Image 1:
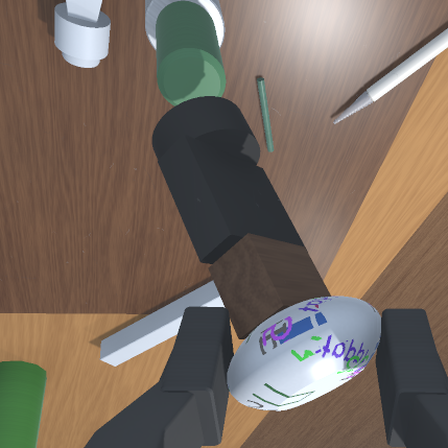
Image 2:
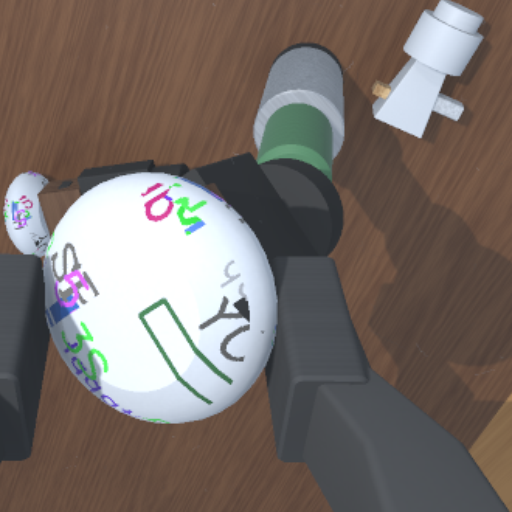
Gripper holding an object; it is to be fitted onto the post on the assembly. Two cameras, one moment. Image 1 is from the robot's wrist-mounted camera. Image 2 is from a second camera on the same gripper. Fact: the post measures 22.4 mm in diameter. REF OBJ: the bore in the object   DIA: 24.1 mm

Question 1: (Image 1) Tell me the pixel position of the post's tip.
(192,84)
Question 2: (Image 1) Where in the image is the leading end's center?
(199,133)
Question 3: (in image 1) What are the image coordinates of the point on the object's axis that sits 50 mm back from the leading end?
(265,270)
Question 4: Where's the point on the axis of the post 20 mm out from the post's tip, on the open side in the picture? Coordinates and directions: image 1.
(196,117)
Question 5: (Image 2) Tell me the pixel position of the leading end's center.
(286,214)
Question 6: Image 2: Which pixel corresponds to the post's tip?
(291,183)
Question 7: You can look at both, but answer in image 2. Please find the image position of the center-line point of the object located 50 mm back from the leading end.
(211,261)
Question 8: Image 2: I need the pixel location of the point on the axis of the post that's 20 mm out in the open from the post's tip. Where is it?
(287,215)
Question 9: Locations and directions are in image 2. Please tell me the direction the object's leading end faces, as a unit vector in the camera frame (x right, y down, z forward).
[0.44, -0.14, 0.89]
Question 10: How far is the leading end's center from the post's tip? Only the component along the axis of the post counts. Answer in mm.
24.7 mm
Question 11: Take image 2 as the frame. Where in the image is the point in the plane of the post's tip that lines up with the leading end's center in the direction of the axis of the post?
(291,175)
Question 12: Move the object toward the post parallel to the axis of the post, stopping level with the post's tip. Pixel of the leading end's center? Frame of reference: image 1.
(194,91)
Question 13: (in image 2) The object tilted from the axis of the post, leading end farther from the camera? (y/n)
yes
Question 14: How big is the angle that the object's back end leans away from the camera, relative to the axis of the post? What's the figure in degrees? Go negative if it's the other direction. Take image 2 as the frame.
-14
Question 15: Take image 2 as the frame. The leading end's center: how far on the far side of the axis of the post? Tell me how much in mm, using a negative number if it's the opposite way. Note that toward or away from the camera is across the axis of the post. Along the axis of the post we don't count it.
-2.5
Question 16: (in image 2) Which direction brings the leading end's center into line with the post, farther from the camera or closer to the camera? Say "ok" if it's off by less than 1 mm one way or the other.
farther
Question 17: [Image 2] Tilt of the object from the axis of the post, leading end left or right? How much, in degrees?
right, 14°
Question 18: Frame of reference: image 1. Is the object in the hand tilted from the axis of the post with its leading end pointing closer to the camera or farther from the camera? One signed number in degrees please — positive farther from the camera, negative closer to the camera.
-13
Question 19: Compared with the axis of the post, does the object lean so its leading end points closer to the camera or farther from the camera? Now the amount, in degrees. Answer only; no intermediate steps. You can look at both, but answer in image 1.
closer, 13°
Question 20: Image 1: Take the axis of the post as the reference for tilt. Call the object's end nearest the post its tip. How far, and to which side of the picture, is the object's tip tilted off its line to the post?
15° to the left
